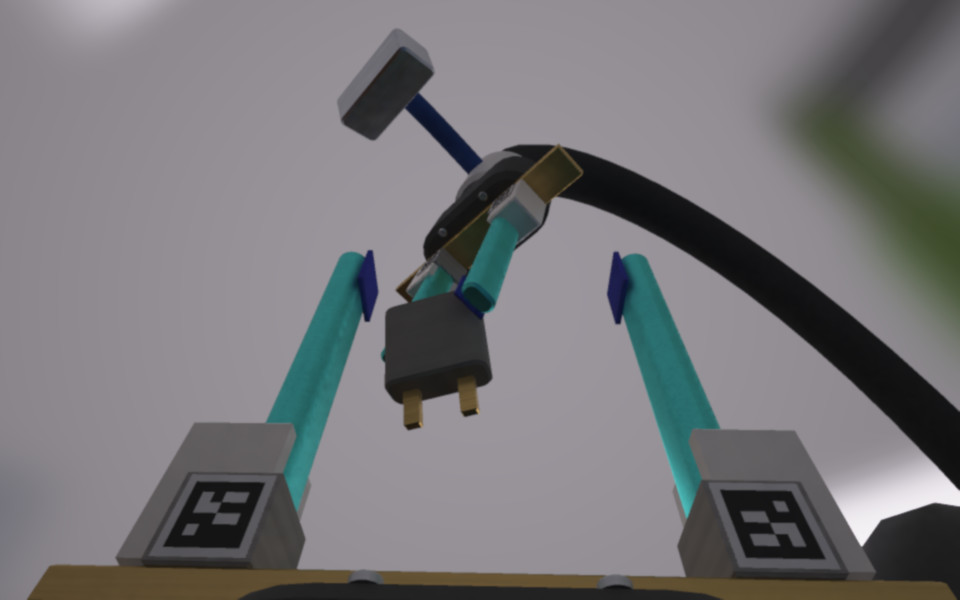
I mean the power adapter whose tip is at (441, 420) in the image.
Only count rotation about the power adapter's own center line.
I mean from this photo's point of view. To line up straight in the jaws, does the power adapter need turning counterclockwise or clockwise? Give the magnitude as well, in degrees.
counterclockwise, 31°
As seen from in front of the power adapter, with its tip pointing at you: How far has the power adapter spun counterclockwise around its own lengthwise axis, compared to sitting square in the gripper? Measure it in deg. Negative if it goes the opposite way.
-31
